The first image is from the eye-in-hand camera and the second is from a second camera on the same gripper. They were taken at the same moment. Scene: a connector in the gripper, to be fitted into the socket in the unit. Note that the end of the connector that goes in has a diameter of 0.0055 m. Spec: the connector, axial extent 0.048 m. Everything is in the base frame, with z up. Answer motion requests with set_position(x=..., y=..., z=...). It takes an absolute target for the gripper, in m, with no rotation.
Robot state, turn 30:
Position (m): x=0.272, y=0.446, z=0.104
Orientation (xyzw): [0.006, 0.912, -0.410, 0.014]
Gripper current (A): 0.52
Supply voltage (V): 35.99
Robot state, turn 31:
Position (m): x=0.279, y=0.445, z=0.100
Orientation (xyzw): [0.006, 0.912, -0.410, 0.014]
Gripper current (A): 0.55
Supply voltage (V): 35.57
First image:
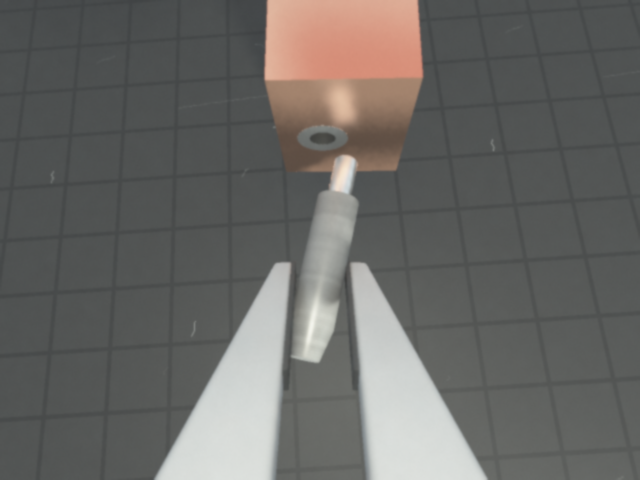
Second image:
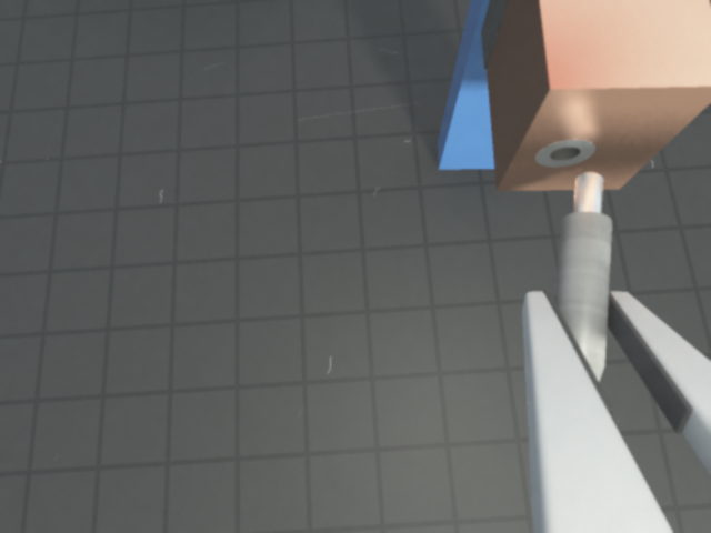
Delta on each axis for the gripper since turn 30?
x=0.007, y=-0.001, z=-0.004
